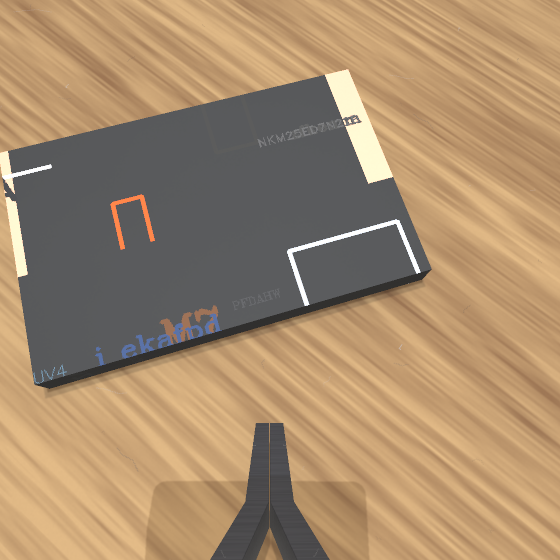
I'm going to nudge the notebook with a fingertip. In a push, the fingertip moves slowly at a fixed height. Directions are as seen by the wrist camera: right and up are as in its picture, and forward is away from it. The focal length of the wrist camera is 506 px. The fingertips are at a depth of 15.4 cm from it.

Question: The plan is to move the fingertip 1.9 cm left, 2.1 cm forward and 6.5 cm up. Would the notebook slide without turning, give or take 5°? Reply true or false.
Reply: true

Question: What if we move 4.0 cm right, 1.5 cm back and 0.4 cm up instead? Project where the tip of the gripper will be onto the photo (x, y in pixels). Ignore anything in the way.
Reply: (413, 436)
